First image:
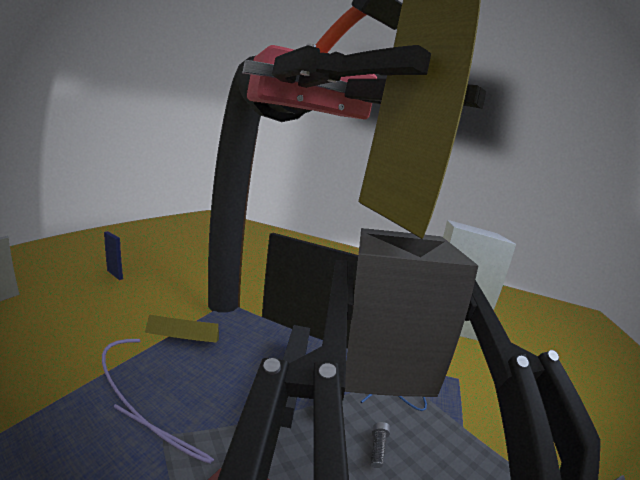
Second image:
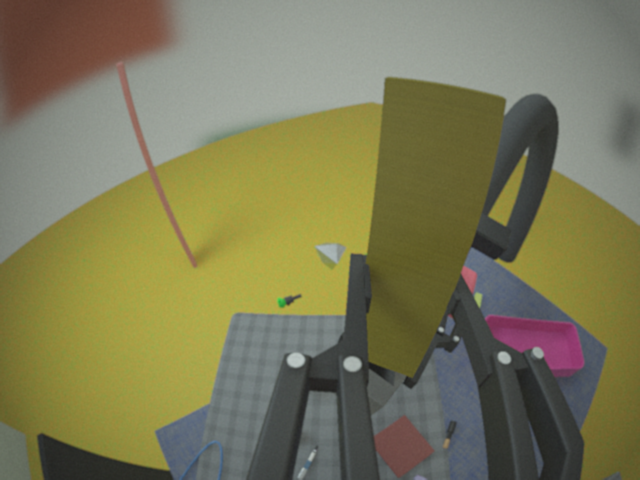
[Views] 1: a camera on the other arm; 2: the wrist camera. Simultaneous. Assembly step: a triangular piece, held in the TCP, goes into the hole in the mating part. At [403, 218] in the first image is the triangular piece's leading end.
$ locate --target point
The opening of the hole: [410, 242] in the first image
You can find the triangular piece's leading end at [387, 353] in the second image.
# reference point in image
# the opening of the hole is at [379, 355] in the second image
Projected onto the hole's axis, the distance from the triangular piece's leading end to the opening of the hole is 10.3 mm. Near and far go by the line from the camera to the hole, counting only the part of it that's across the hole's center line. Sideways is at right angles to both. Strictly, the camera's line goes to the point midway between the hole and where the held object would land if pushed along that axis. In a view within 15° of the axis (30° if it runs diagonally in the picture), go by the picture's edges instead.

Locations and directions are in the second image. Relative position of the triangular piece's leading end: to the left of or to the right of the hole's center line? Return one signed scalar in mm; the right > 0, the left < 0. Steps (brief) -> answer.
Tip at [387, 353], hole at [379, 355]
Gap along the axis ≈ 10.3 mm
Pushed straight in, it lands at [384, 358]
Its miss has a component of 6.5 px to the right
Scale that way ≈ 1.56 px/mm
Offset = 6.5 / 1.56 = 4.2 mm
Answer: 4.2
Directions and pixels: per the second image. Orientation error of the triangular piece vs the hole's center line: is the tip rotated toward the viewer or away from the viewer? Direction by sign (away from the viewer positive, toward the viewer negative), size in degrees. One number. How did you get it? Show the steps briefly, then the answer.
If it were straight, the triangular piece would be seen about 24° from end-on
It's seen about 36° from end-on
Its tail end leans 36 - 24 = 12° away from the viewer, so its tip points toward the viewer
Answer: -12
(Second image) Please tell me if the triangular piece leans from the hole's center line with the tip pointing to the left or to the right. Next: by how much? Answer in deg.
7 degrees right
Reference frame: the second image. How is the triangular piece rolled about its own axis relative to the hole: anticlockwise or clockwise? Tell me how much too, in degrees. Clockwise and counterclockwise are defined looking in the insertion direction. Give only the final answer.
13 degrees anticlockwise
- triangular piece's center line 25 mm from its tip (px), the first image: [420, 162]
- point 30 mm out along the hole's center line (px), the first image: [418, 173]
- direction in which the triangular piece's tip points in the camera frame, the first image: [-0.19, 0.89, 0.42]
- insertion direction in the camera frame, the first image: [-0.07, 0.97, 0.25]
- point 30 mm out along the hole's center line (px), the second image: [389, 335]
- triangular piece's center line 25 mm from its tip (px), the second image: [396, 326]
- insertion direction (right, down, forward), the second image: [-0.03, 0.69, 0.72]
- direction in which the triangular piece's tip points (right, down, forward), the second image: [-0.03, 0.84, 0.54]
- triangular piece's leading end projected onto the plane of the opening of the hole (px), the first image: [401, 241]
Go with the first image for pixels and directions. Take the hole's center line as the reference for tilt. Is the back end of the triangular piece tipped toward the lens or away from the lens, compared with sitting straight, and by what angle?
Toward the lens, 8°
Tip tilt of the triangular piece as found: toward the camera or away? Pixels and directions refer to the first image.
As found, the tip is tilted 8° away from the camera.
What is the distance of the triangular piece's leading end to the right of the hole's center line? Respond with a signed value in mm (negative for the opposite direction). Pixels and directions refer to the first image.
-4.1
